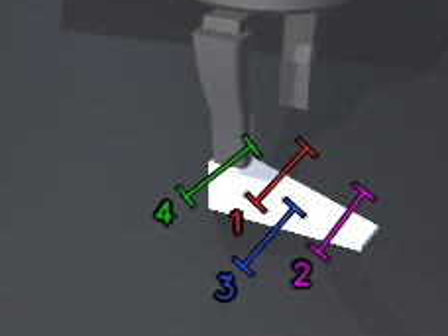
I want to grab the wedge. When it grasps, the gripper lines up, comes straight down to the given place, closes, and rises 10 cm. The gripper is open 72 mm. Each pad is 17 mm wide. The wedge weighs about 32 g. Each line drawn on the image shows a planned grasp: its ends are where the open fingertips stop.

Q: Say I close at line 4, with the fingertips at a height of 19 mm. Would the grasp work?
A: Yes
